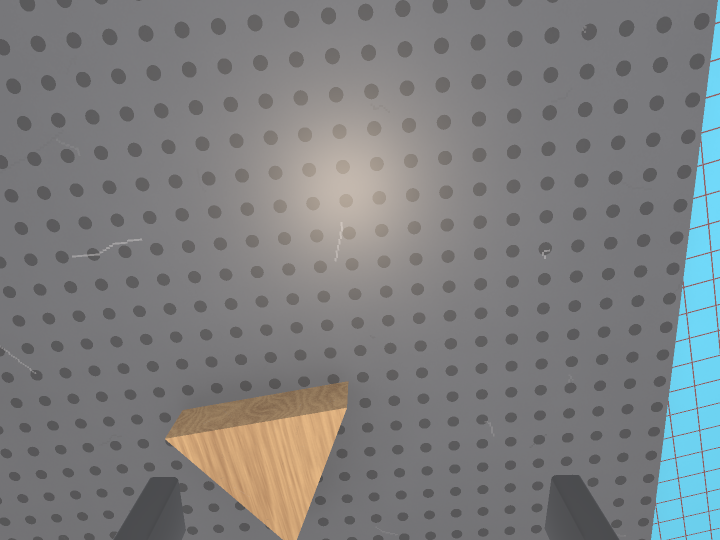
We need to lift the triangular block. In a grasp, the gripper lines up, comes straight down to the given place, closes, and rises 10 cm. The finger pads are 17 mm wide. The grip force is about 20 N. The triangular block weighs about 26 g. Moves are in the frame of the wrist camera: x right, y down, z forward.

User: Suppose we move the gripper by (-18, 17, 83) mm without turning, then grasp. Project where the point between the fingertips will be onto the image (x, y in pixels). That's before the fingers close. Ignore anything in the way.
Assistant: (320, 445)

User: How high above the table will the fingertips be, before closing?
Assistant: 4 mm

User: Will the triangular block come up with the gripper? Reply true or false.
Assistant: false

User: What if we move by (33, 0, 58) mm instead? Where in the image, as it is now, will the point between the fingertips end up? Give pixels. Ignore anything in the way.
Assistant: (450, 423)

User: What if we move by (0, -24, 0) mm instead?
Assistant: (364, 401)

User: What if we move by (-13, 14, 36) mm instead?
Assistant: (322, 490)
